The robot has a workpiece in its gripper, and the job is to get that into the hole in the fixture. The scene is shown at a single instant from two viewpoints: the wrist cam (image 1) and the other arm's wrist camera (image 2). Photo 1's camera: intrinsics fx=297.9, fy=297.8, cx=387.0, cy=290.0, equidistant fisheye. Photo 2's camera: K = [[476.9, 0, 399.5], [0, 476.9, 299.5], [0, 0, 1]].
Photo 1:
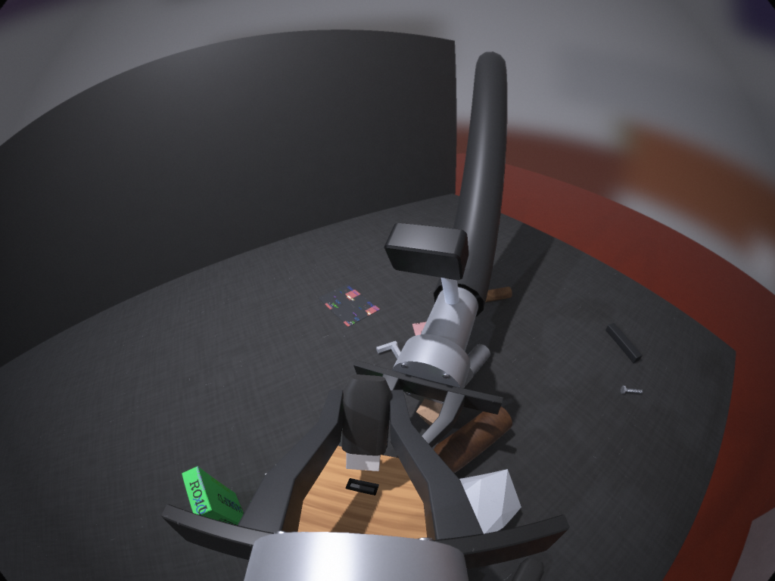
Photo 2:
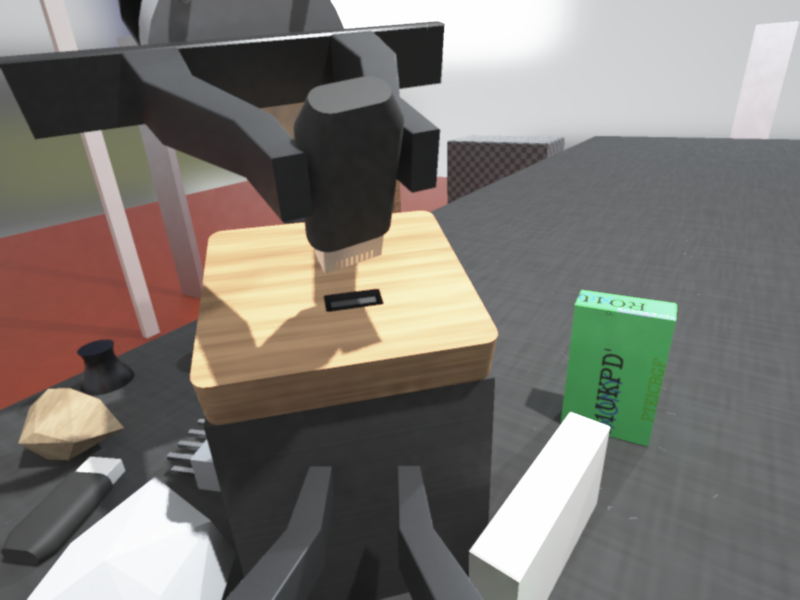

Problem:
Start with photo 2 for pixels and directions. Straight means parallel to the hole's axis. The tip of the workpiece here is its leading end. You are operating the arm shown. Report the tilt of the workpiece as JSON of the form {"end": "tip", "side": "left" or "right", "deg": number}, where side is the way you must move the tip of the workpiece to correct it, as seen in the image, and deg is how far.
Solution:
{"end": "tip", "side": "right", "deg": 2}
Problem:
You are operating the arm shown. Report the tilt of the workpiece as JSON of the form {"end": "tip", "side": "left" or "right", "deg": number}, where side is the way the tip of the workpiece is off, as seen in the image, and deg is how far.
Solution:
{"end": "tip", "side": "left", "deg": 2}
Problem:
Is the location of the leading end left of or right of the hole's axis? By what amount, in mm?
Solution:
Left, 0.5 mm
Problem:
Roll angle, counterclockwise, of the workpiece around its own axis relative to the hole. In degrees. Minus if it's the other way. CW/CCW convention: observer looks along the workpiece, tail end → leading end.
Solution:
+14
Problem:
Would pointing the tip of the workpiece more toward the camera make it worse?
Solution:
No
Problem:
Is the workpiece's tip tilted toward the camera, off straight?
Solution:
No.
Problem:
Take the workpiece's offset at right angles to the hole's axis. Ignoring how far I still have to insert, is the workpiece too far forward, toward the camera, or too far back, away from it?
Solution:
It's too far forward.
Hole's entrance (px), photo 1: (362, 486)
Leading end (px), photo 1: (362, 466)
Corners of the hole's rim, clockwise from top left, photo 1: (349, 477), (379, 484), (375, 495), (344, 488)
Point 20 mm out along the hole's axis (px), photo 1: (360, 466)
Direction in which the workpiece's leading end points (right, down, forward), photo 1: [-0.08, 1.00, 0.02]
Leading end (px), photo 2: (348, 254)
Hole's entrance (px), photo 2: (353, 299)
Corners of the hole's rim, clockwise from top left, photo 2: (323, 295), (379, 287), (384, 304), (326, 312)
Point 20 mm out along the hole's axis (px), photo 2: (350, 241)
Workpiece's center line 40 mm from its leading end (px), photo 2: (350, 131)
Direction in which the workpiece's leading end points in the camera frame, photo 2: [-0.10, 0.51, 0.86]
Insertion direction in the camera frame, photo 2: [-0.02, 0.76, 0.64]
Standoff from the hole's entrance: 17.5 mm
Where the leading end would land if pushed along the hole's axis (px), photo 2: (352, 304)
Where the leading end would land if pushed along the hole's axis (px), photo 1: (364, 484)
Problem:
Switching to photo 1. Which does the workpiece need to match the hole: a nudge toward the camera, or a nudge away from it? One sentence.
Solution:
It needs a nudge toward the camera.
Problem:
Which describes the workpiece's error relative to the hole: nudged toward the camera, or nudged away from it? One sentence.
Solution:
It's nudged away from the camera.
